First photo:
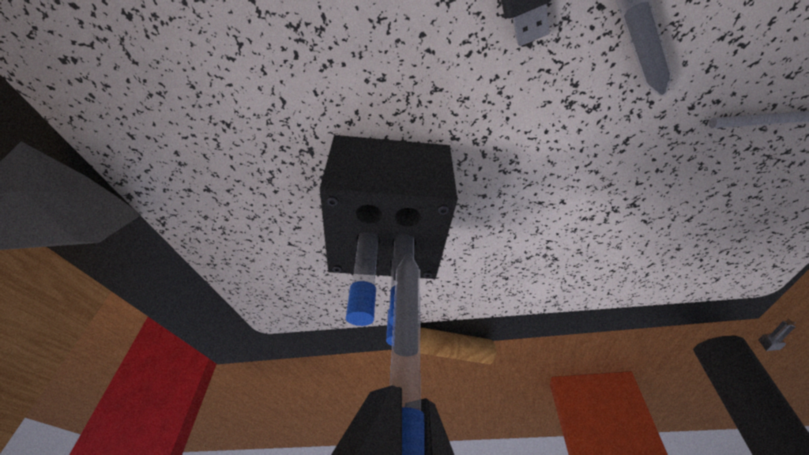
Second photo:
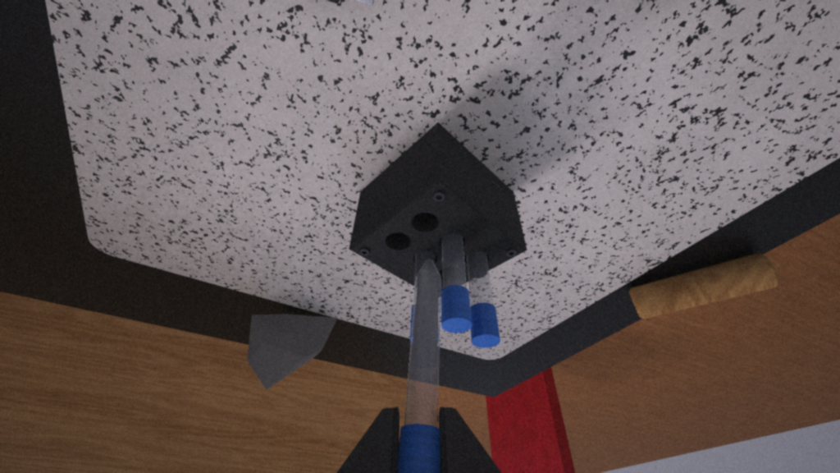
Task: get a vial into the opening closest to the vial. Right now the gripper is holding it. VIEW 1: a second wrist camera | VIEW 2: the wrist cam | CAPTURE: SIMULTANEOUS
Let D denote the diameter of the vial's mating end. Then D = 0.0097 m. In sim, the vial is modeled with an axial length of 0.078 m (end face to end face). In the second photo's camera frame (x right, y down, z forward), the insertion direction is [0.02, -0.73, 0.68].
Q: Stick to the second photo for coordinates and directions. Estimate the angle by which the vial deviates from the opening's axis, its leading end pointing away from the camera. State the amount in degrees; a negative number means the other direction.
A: 0.4

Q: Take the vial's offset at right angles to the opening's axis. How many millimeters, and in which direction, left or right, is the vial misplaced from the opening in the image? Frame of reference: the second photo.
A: 2.0 mm, right

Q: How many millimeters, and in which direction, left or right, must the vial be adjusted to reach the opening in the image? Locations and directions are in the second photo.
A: 2.0 mm, left
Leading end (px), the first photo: [408, 254]
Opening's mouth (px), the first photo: [407, 217]
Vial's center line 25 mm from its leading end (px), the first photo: [407, 305]
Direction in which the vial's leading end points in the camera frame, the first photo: [0.03, -0.70, 0.71]
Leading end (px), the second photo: [429, 260]
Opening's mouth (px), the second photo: [425, 222]
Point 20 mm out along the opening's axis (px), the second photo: [424, 257]
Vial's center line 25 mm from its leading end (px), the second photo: [426, 314]
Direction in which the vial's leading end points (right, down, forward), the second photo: [0.06, -0.73, 0.68]
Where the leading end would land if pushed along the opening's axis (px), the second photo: [429, 224]
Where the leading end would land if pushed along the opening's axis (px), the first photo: [408, 220]

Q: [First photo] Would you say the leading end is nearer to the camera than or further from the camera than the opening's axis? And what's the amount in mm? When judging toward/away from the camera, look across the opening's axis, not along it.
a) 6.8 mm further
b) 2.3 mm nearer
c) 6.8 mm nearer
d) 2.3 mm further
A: d

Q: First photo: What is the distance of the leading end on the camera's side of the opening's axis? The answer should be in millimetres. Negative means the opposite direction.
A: -2.3
